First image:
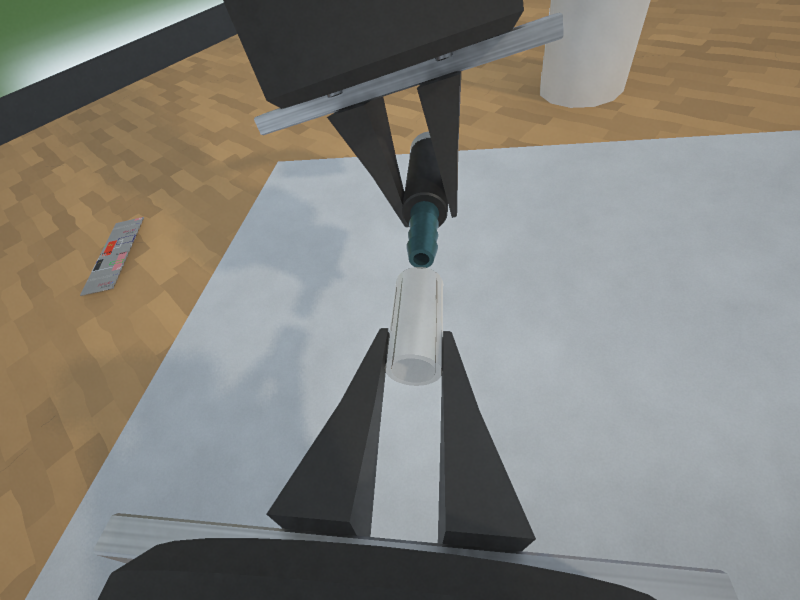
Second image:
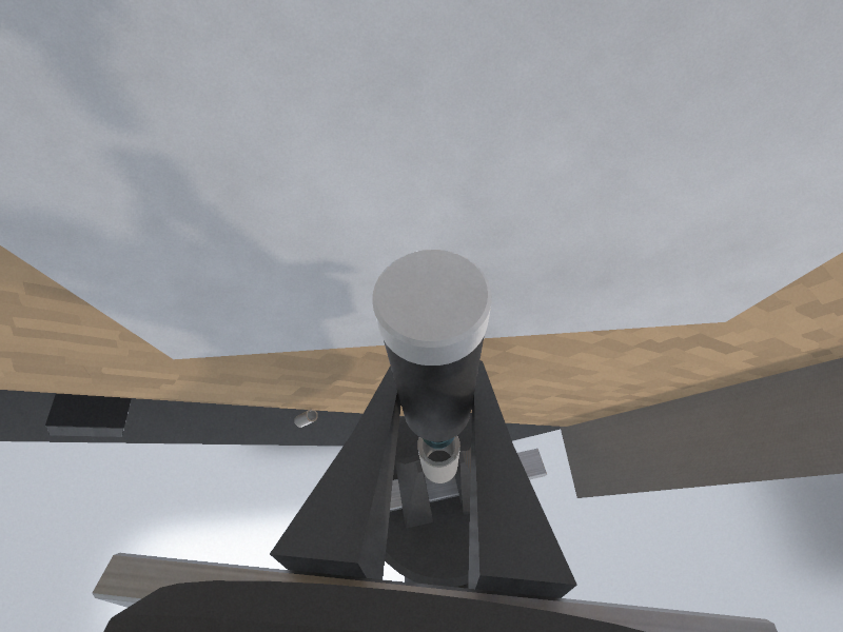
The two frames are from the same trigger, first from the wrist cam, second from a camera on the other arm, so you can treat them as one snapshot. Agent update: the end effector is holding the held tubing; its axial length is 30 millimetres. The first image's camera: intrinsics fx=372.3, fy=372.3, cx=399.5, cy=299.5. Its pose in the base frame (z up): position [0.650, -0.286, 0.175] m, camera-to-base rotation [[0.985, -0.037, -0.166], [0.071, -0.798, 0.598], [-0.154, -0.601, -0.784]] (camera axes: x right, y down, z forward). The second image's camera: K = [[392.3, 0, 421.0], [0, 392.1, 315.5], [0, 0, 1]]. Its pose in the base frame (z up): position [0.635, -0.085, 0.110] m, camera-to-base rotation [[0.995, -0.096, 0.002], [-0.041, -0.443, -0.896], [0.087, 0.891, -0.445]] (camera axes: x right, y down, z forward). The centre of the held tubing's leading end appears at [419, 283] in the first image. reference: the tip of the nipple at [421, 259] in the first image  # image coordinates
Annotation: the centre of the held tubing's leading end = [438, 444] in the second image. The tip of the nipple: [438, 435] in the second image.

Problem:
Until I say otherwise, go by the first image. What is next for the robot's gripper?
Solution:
It's lined up and straight, so guide it straight on.
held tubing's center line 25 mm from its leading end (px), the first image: [414, 355]
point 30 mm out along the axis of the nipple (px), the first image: [415, 336]
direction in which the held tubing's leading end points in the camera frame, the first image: [0.09, -0.73, 0.67]
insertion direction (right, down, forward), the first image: [0.09, -0.73, 0.67]
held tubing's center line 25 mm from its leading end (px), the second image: [439, 461]
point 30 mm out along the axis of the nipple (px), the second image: [439, 458]
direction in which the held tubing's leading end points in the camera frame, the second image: [-0.05, -0.53, -0.85]
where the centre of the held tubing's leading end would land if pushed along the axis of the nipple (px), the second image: [438, 435]
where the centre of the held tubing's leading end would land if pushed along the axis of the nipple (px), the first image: [421, 259]
